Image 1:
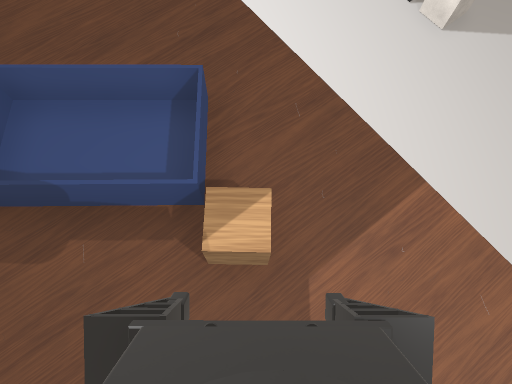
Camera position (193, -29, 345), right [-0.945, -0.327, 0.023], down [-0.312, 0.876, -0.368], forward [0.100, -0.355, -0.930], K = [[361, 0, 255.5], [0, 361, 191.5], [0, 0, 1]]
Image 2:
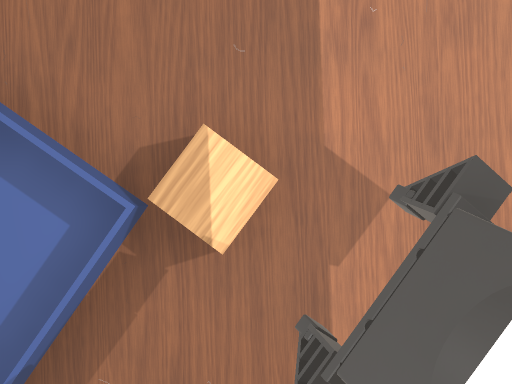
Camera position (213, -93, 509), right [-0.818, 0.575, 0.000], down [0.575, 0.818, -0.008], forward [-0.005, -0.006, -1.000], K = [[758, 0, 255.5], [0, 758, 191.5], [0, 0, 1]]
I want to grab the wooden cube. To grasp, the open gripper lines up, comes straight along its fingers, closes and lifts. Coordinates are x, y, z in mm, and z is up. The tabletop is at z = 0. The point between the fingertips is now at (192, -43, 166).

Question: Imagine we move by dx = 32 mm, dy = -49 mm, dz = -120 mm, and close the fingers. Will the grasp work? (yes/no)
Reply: yes

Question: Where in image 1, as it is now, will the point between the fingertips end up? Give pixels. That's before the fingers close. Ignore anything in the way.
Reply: (236, 245)

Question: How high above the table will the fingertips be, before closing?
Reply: 46 mm

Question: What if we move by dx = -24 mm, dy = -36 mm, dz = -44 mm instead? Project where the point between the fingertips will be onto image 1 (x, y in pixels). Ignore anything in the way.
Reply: (310, 266)

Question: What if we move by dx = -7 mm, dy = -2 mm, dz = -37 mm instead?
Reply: (267, 312)

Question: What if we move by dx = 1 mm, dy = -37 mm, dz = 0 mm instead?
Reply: (279, 233)

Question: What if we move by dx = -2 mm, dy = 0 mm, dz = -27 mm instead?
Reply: (259, 310)
